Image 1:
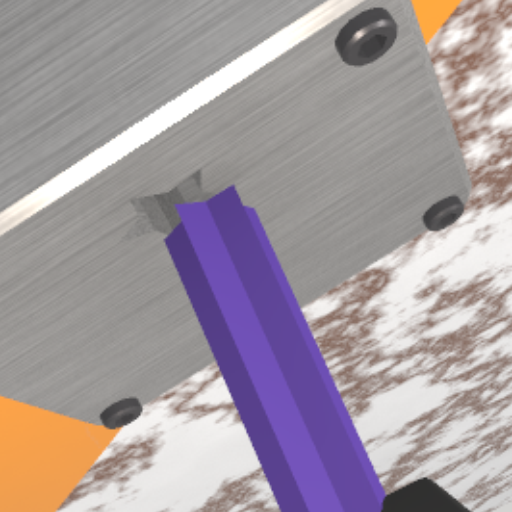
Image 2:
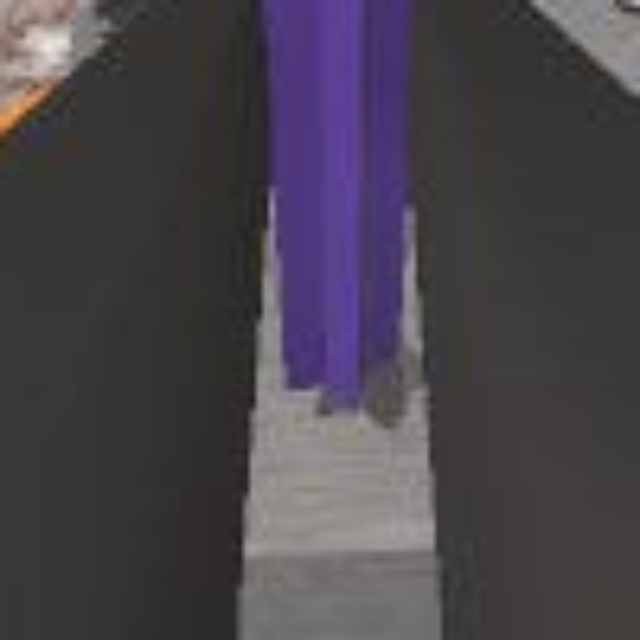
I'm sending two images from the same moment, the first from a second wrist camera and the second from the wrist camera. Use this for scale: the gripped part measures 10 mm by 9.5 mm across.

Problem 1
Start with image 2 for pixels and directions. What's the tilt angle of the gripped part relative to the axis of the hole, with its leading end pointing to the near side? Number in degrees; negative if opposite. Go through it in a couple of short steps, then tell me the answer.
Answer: If it were straight, the gripped part would be seen about 30° from end-on
It's seen about 25° from end-on
Its back end leans 30 - 25 = 5° to the near side, so its leading end points to the far side
=> -5

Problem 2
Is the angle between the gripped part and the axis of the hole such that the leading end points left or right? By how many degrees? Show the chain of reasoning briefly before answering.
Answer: Leading end at (336, 355)
30 mm back along its center line: (335, 161)
If it were straight, that would be at (304, 136)
The difference has a component of 27.6 px right
At about 14.3 px/mm, that's 27.6 / 14.3 = 1.9 mm
Its back end leans asin(1.9 / 30) = 4° that way, so its leading end points left
=> Left, 4°

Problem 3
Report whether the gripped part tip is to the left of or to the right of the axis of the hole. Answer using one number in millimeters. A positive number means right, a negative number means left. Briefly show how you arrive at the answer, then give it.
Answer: Leading end at (336, 355), hole at (374, 372)
Gap along the axis ≈ 2.7 mm
Pushed straight in, it lands at (338, 372)
Its miss has a component of 34.8 px left
Scale that way ≈ 11.86 px/mm
Offset = 34.8 / 11.86 = 2.9 mm
=> -2.9

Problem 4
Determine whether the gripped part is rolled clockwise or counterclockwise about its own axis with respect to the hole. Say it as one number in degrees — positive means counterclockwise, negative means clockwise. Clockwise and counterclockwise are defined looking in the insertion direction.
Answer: 0

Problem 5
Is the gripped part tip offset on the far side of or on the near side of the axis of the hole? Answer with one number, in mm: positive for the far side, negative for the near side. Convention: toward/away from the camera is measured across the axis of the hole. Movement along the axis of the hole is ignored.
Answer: +0.4

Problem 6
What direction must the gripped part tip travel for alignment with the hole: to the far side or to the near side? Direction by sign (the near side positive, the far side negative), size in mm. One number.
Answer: +0.4

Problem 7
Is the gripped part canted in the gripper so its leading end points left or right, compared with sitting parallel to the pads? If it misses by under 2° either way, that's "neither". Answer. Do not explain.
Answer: neither
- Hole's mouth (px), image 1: (171, 209)
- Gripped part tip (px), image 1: (208, 216)
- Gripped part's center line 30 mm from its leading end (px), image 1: (323, 475)
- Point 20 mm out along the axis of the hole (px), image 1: (261, 372)
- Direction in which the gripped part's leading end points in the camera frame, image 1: [-0.41, -0.88, 0.25]
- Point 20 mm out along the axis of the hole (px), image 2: (358, 237)
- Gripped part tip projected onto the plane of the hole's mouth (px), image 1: (195, 194)

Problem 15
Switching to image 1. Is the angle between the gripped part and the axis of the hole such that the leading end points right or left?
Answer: Right

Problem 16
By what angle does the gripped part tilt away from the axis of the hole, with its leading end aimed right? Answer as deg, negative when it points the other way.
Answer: +5
